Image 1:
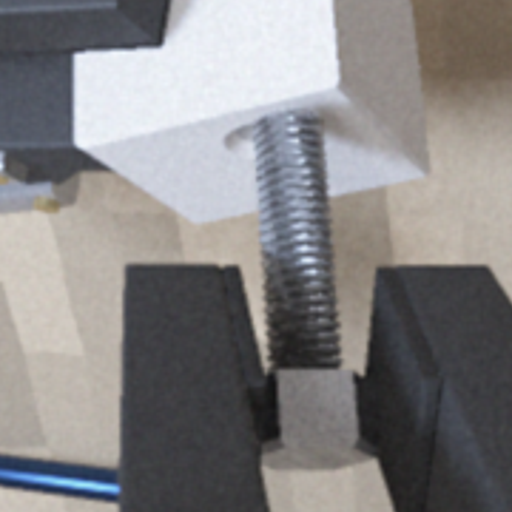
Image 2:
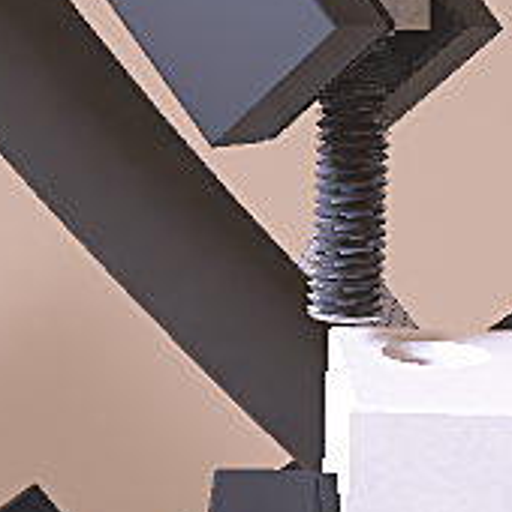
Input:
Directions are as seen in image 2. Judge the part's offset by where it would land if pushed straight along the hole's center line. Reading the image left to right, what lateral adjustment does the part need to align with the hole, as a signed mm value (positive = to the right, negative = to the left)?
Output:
+9.2 mm

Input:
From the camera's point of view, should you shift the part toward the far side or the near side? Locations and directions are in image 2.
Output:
The near side

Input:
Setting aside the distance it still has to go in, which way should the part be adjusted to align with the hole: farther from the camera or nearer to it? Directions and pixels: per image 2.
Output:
Nearer

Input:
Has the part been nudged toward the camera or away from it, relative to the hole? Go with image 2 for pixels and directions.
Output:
Away from it
